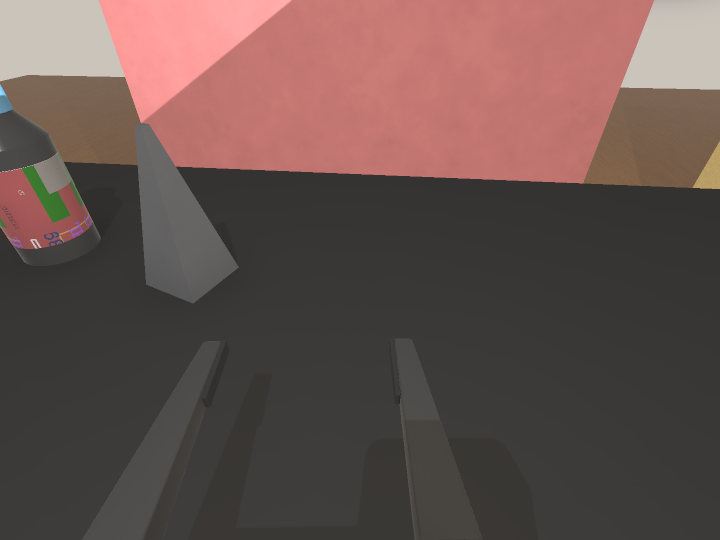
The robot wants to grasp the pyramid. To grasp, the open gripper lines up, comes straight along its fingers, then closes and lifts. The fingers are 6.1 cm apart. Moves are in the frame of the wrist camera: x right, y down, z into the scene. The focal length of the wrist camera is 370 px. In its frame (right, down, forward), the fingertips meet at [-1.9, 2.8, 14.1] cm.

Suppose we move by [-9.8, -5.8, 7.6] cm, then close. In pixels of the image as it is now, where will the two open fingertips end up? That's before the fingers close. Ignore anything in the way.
[107, 219] and [212, 218]

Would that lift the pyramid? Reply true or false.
false
